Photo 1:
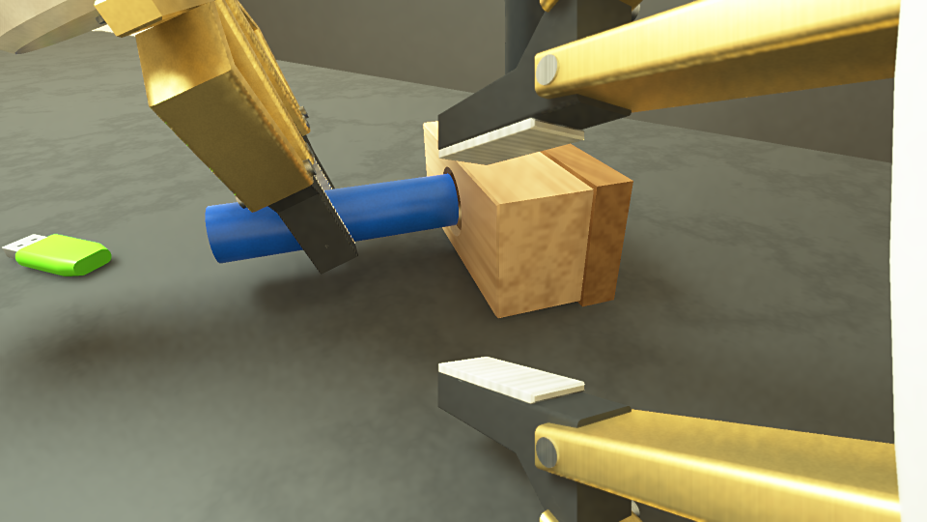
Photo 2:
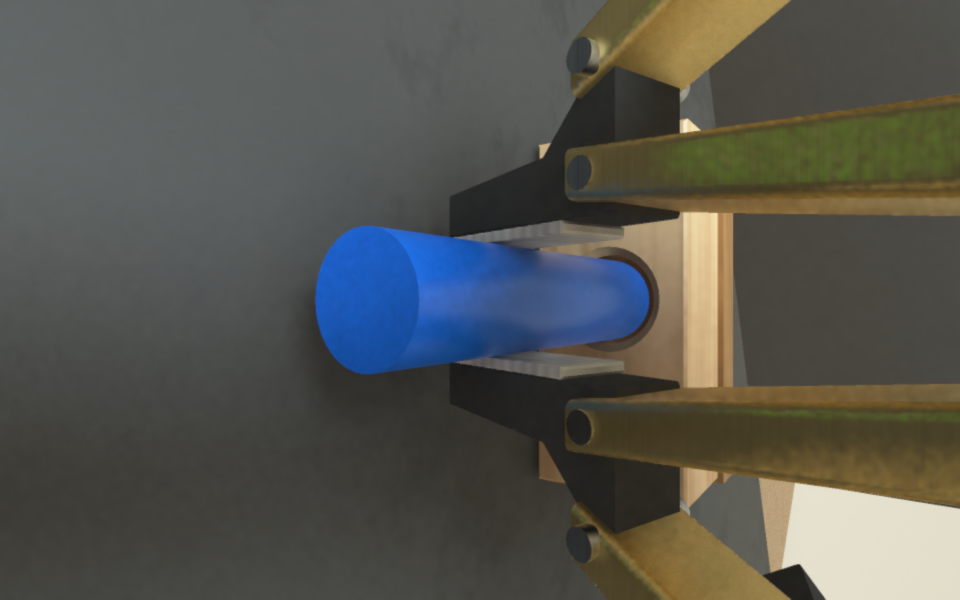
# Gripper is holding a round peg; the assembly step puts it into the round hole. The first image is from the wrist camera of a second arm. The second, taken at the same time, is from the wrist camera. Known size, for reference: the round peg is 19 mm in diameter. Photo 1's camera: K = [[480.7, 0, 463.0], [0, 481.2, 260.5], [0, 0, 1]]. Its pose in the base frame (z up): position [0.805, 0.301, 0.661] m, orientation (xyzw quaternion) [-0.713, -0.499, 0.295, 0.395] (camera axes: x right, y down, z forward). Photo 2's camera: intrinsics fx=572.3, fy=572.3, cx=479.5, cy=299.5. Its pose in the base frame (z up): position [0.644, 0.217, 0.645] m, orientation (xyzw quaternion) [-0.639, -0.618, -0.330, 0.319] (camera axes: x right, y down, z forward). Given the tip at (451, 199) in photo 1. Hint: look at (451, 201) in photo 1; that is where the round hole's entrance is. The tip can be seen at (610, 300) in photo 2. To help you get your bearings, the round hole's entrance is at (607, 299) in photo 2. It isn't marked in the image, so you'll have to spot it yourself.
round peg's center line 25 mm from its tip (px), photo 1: (383, 209)
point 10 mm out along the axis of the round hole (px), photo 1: (425, 205)
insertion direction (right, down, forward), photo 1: [0.95, -0.17, 0.24]
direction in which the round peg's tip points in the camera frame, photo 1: [0.95, -0.17, 0.24]
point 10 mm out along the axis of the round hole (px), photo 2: (589, 299)
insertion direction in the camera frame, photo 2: [0.58, 0.00, 0.81]
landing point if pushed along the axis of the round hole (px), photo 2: (610, 300)
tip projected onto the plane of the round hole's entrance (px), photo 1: (451, 199)

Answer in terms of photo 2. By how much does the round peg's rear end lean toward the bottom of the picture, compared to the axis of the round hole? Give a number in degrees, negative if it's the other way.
0.0

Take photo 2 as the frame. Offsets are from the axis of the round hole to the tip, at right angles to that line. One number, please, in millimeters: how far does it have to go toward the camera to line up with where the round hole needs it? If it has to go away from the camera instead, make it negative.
-1.0 mm

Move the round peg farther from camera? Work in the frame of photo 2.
Yes

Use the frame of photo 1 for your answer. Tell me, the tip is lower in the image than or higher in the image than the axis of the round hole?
higher

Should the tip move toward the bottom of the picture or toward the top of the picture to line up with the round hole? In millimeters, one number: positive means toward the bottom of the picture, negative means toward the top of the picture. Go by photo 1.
0.8
